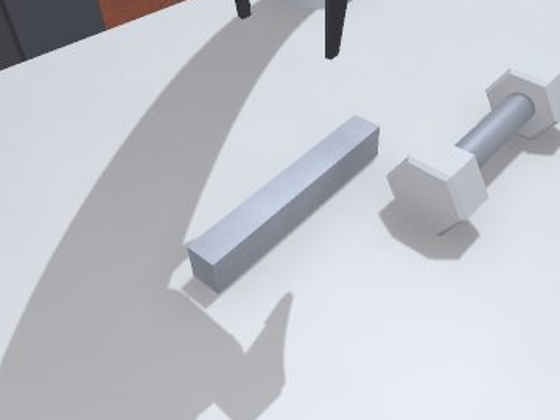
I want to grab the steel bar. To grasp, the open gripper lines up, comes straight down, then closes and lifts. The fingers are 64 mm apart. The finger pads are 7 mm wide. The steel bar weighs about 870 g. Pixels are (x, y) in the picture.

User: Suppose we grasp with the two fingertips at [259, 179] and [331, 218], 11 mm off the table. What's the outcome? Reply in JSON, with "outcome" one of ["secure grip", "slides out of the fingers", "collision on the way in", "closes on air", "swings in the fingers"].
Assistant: {"outcome": "secure grip"}
